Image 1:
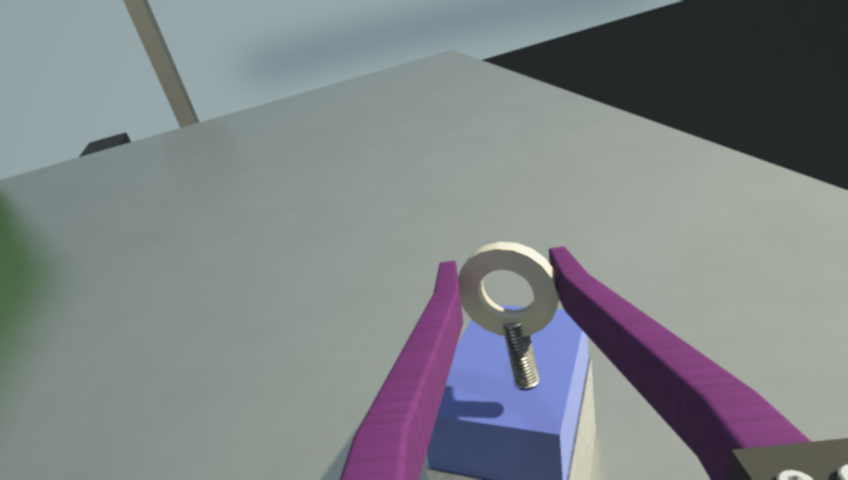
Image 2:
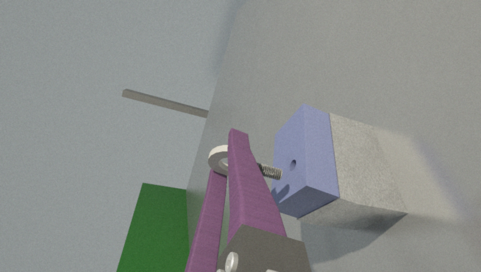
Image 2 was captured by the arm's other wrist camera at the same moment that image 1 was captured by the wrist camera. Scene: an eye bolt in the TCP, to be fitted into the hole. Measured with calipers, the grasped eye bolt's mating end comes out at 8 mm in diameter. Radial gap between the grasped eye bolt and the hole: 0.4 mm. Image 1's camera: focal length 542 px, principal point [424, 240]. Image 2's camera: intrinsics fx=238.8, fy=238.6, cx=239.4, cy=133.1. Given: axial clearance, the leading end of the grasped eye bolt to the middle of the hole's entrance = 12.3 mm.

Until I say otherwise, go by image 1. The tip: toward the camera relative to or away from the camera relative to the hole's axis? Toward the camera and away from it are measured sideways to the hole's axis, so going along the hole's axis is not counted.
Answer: toward
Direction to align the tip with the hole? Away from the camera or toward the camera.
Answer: away
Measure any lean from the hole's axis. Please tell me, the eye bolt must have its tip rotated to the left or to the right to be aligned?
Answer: To the left.
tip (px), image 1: [527, 380]
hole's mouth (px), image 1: [524, 382]
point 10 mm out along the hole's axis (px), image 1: [522, 358]
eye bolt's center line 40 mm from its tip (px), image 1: [503, 270]
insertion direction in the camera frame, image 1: [0.15, 0.92, 0.38]
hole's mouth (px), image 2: [292, 165]
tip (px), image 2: [280, 174]
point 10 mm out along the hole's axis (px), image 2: [280, 160]
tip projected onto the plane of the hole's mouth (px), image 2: [296, 180]
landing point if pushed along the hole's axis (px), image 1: [529, 411]
